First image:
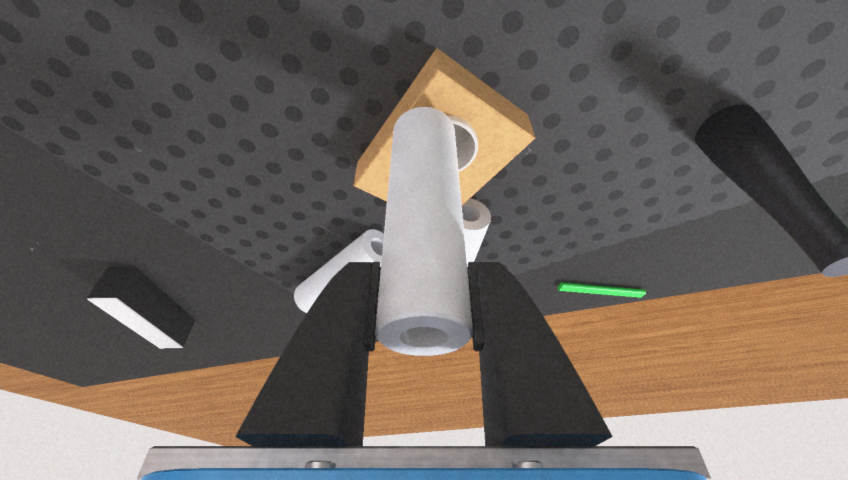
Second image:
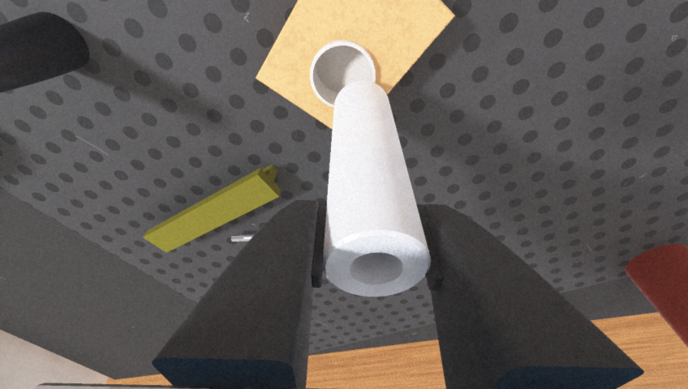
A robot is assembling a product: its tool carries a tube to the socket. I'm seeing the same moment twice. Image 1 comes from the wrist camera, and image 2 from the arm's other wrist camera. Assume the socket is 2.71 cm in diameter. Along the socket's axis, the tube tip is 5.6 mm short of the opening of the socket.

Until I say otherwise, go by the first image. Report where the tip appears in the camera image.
[424, 135]

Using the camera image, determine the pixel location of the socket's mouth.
[444, 149]

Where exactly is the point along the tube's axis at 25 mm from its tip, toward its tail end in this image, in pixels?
[424, 175]

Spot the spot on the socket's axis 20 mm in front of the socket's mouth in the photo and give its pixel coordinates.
[446, 179]

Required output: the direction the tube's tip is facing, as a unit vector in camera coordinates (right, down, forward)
[0.00, -0.77, 0.63]

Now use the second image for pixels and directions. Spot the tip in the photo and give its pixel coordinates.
[361, 108]

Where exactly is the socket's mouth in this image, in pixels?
[342, 77]

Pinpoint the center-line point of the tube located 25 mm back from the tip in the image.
[364, 135]

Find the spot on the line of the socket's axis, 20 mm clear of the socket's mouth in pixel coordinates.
[342, 95]

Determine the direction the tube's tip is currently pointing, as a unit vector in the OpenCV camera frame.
[0.01, -0.65, 0.76]

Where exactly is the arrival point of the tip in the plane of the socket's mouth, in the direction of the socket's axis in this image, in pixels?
[361, 103]

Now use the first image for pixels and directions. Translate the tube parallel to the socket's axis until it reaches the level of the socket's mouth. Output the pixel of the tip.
[424, 127]

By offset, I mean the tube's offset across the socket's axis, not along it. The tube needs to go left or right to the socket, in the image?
Right

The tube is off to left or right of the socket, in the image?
Left

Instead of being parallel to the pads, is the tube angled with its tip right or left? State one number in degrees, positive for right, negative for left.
0.0

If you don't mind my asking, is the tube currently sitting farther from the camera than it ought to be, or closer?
closer

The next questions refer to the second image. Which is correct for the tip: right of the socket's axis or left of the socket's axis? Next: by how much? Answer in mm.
8.1 mm right

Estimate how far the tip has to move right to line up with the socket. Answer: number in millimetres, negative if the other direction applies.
-8.1
